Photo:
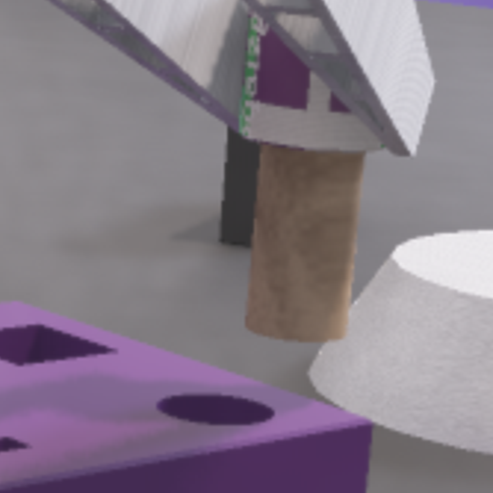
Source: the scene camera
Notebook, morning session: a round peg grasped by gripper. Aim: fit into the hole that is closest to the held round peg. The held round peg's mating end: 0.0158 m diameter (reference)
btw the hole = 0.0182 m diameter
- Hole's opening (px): (215, 409)
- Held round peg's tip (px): (295, 329)
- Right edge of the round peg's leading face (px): (346, 334)
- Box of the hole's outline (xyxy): [156, 393, 274, 425]
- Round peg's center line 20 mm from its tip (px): (308, 201)
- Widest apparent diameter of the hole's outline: 119 px
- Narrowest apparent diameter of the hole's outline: 30 px
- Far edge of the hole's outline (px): (217, 394)
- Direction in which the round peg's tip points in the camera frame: [-0.07, 0.94, 0.34]
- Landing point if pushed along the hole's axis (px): (289, 396)

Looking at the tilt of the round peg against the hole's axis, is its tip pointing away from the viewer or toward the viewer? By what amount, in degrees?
0.0°

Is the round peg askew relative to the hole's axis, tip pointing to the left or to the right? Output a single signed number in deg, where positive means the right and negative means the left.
-0.6

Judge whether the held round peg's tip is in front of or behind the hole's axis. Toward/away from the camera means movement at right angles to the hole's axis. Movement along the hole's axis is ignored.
Behind

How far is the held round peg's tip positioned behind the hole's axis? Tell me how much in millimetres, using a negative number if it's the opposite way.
11

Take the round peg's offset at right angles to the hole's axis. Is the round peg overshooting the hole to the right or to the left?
right
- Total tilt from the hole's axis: 0.6°
